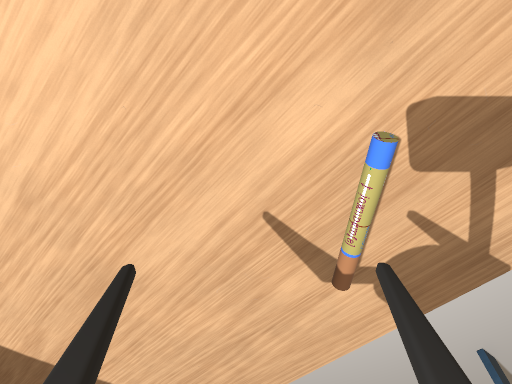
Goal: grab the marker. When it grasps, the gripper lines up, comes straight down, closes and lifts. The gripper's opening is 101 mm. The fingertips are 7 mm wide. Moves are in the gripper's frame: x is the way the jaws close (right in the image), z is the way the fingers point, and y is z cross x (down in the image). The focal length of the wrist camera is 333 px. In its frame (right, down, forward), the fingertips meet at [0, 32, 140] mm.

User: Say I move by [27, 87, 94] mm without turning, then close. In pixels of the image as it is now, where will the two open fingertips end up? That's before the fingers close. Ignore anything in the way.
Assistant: [226, 253] and [352, 252]

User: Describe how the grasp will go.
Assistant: A finger hits the marker on the way in.
